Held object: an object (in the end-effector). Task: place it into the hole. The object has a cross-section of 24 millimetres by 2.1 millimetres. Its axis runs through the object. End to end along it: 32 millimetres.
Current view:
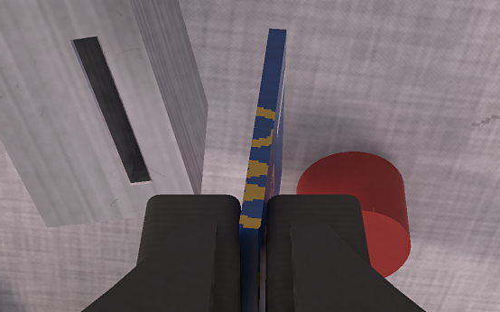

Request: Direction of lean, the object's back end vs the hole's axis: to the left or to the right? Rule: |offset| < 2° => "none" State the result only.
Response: left
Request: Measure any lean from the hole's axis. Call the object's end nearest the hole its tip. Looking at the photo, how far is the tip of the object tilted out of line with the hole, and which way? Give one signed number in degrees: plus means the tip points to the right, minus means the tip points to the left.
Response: 5°
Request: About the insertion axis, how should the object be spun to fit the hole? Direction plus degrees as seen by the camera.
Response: CCW 11°
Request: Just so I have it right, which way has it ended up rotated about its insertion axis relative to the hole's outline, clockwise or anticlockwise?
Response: Clockwise
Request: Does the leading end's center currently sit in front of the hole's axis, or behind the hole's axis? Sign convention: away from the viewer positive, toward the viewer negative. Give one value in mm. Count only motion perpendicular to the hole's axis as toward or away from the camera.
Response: -5.3
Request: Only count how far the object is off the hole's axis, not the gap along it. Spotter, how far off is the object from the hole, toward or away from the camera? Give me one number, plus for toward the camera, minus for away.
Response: +5.3 mm
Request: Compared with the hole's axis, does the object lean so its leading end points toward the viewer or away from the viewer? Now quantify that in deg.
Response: toward, 1°
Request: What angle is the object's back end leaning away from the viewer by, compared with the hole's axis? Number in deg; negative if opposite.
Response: 1
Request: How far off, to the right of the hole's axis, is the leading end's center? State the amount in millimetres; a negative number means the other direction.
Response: 20.8
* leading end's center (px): (276, 105)
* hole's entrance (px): (114, 116)
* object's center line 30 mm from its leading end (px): (251, 286)
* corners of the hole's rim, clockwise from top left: (72, 41), (96, 37), (151, 182), (130, 184)
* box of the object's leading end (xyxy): [266, 27, 286, 172]
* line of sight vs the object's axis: 41°
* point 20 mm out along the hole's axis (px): (94, 228)
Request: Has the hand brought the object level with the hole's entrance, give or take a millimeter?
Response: yes
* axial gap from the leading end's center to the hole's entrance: 0.4 mm
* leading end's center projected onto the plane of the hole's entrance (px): (276, 103)
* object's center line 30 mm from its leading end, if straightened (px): (274, 285)
